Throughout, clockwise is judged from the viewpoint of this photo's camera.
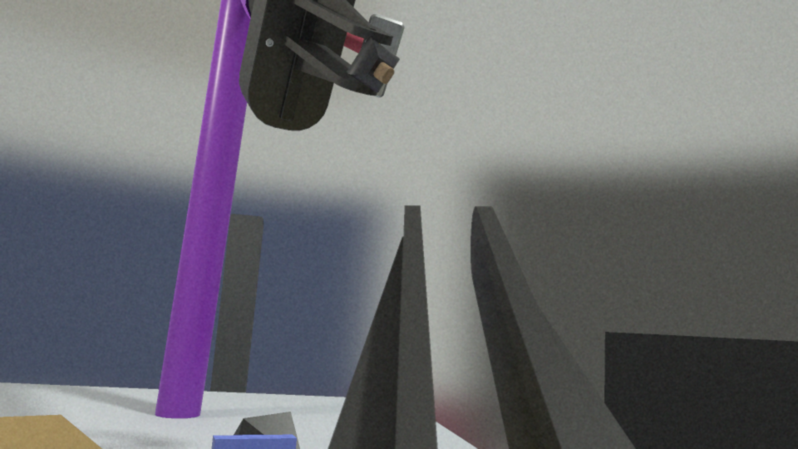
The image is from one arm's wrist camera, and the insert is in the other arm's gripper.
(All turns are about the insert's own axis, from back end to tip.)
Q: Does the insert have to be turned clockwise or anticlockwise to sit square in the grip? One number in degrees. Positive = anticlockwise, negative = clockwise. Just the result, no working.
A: 18.1
